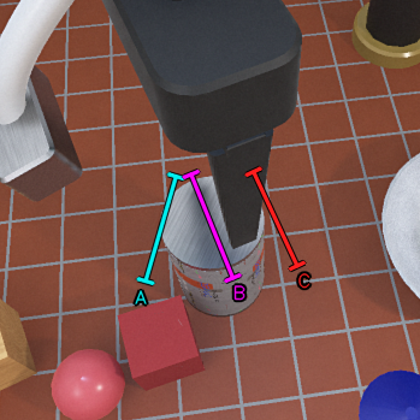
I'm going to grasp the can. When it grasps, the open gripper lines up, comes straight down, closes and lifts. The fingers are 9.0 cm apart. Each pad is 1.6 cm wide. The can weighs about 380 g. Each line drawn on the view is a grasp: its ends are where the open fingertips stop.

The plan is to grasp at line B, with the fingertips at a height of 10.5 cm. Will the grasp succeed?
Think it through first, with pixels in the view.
Open fingertips: (191, 174) and (232, 277)
Way in: clear.
The fingers overlap it by 0.5 cm from their tips.
Width at the pads: 7.3 cm
Once gripped, the pads press on it head-on.
Weight: about 380 g
Center of mass: (217, 252), 0.2 cm horizontally from the middle of where it's gripped
The pads can hold that.
Answer: Yes.
